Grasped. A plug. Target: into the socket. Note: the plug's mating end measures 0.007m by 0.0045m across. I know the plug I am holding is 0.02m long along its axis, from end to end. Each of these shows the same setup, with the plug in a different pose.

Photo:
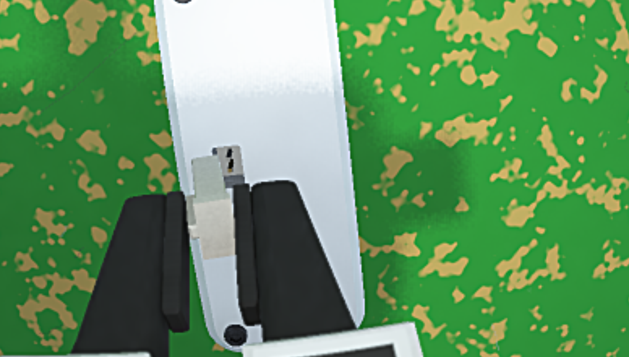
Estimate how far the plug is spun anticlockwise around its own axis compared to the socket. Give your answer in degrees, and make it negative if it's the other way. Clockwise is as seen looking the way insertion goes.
0
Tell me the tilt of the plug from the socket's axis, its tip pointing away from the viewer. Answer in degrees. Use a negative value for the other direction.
-3
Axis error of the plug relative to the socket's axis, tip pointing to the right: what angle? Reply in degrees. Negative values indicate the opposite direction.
-9
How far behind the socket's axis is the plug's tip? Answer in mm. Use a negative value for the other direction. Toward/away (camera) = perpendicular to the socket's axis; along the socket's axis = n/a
1
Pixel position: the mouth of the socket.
(228, 167)
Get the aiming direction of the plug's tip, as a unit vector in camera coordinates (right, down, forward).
[-0.21, -0.19, 0.96]

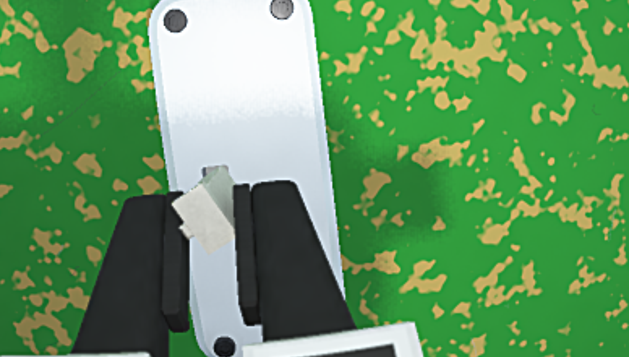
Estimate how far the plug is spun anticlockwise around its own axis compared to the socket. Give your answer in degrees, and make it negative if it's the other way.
28
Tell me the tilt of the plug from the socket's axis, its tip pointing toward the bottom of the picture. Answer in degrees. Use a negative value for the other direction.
1
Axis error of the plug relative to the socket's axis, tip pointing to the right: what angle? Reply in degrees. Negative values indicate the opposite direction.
5
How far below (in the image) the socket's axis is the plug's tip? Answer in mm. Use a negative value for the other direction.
-2
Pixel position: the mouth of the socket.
(217, 185)
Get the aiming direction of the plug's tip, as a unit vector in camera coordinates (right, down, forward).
[-0.01, -0.01, 1.00]

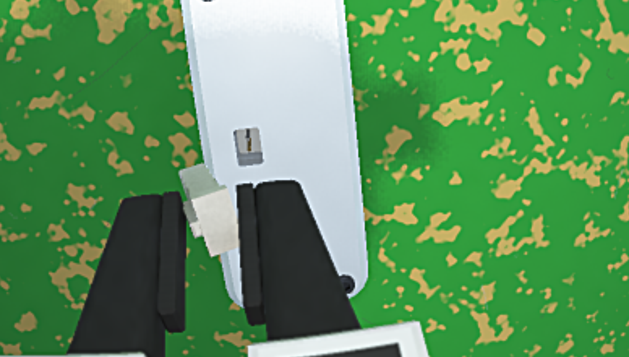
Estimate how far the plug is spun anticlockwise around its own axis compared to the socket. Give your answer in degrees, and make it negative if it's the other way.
8
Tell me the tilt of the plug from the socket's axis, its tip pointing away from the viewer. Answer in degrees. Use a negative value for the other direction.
9
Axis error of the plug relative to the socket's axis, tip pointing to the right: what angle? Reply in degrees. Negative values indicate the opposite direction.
-12
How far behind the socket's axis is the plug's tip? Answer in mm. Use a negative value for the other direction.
3
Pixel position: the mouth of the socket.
(248, 147)
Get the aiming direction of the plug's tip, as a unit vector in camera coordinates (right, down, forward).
[-0.31, -0.06, 0.95]

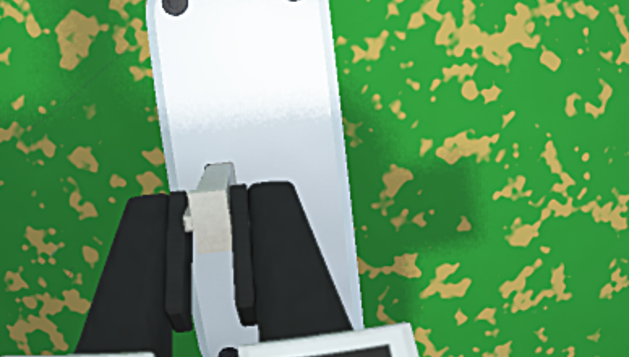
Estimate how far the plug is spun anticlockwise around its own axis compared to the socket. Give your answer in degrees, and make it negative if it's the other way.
0
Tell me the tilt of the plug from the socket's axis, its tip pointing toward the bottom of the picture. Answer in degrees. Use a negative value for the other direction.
0
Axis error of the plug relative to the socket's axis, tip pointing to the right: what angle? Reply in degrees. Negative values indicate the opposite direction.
0
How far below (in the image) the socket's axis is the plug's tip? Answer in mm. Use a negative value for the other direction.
0
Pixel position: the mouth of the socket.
(221, 184)
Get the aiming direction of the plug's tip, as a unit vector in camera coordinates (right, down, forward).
[-0.07, -0.06, 1.00]

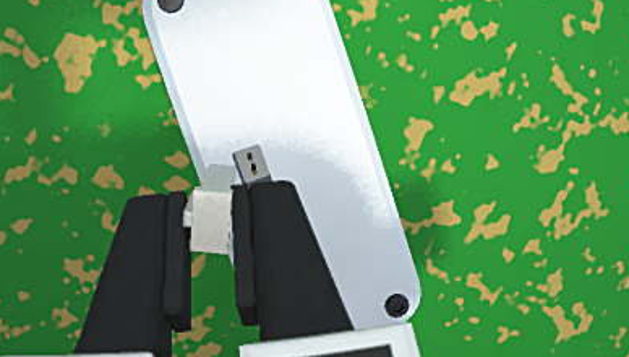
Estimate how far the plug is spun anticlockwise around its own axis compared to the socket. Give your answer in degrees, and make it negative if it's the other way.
-24
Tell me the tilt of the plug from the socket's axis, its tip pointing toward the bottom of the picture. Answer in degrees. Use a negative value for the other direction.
-1
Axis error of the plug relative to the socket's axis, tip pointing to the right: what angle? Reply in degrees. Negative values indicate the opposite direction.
3
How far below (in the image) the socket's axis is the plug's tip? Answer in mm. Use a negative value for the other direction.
3
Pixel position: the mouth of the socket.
(252, 169)
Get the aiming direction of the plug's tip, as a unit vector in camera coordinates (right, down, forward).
[-0.07, -0.06, 1.00]

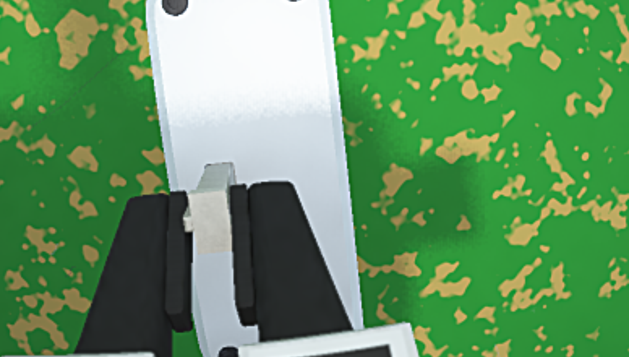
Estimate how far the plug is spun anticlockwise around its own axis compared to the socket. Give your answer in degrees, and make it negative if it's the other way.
0
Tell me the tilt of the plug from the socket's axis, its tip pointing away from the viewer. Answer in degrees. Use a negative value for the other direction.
0
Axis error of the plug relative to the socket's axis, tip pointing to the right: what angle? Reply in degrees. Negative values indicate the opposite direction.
0
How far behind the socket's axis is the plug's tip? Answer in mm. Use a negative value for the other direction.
0
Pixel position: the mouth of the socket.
(221, 184)
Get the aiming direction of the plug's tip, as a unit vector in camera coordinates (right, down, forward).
[-0.07, -0.06, 1.00]

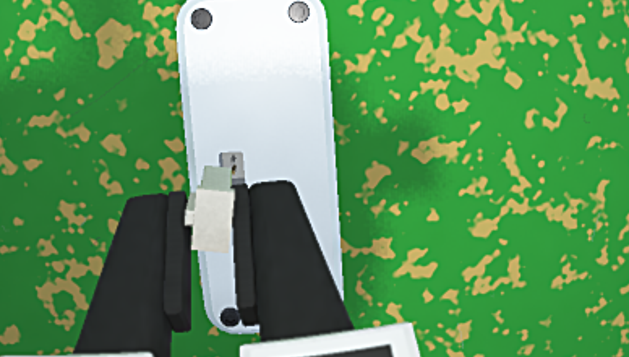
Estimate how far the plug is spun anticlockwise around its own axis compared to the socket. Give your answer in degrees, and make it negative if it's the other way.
-11
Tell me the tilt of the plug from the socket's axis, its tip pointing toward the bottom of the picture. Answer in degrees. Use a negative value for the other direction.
1
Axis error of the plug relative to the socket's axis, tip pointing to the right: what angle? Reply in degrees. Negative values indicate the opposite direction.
-3
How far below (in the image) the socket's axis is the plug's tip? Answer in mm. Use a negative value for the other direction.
-2
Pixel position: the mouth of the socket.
(232, 169)
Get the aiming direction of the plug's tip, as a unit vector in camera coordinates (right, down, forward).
[-0.12, -0.03, 0.99]

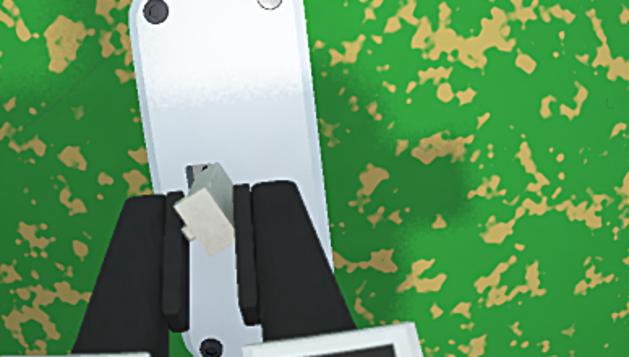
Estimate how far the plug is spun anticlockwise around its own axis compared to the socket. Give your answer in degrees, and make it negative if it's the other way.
26
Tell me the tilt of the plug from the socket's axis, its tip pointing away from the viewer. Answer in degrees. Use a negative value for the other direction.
2
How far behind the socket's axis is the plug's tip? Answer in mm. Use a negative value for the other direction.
-2
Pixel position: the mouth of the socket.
(202, 185)
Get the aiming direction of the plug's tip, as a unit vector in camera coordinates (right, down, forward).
[-0.07, -0.06, 1.00]
